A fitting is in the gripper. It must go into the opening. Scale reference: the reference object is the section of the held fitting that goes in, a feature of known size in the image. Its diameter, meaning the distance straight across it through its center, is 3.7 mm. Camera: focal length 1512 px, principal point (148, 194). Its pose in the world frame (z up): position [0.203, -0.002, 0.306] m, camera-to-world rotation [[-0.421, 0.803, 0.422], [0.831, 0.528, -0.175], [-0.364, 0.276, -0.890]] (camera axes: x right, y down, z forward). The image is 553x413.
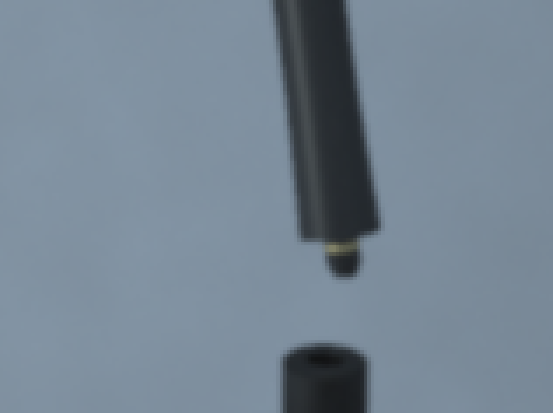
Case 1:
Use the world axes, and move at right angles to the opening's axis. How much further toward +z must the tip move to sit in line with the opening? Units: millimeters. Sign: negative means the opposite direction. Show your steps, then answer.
Move to the right ≈ -2.1 mm, along [-0.46, 0.85, -0.25]
Move further from the camera ≈ 0.3 mm, along [0.12, -0.22, -0.97]
z: -2.1 × -0.25 + 0.3 × -0.97 = 0.2 mm
Answer: +0.2
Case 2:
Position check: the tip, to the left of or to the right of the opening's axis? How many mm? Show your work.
Tip at (346, 276), opening at (325, 358)
Gap along the axis ≈ 9.5 mm
Pushed straight in, it lands at (345, 360)
Its miss has a component of 19.7 px to the right
Scale that way ≈ 9.48 px/mm
Offset = 19.7 / 9.48 = 2.1 mm
Answer: 2.1 mm right
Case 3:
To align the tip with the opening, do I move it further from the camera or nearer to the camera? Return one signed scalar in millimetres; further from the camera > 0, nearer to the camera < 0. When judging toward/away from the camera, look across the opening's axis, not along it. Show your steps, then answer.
Tip at (346, 276), opening at (325, 358)
Gap along the axis ≈ 9.5 mm
Pushed straight in, it lands at (345, 360)
Its miss has a component of 1.0 px nearer to the camera
Scale that way ≈ 3.68 px/mm
Offset = 1.0 / 3.68 = 0.3 mm
Answer: +0.3
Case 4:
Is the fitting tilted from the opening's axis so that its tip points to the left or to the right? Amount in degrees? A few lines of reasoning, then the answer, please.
Tip at (346, 276)
20 mm back along its center line: (321, 86)
If it were straight, that would be at (348, 88)
The difference has a component of 27.7 px to the left
At about 9.93 px/mm, that's 27.7 / 9.93 = 2.8 mm
Its tail end leans asin(2.8 / 20) = 8° that way, so its tip points to the right
Answer: 8 deg right
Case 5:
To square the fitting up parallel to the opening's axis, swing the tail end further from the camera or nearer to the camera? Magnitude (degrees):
7 deg nearer
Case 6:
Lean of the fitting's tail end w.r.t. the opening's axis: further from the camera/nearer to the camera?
further
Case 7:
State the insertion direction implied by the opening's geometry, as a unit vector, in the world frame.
[0.88, 0.48, 0.00]
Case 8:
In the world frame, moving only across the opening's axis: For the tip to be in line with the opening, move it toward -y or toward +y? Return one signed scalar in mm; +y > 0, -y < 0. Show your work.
Move to the right ≈ -2.1 mm, along [-0.46, 0.85, -0.25]
Move further from the camera ≈ 0.3 mm, along [0.12, -0.22, -0.97]
y: -2.1 × 0.85 + 0.3 × -0.22 = -1.9 mm
Answer: -1.9
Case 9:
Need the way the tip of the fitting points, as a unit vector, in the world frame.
[0.78, 0.61, 0.09]
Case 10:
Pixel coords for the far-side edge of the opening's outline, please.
(325, 351)
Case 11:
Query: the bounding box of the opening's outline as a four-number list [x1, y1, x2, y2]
[306, 351, 344, 366]
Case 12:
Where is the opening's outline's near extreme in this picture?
(325, 366)
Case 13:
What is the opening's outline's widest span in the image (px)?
38
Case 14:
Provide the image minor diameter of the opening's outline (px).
15
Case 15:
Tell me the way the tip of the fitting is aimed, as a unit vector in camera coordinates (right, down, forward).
[0.15, 0.98, 0.14]
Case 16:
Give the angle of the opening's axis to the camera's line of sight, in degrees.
67
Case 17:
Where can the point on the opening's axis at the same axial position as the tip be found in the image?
(326, 274)
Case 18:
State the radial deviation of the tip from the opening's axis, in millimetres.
2.1
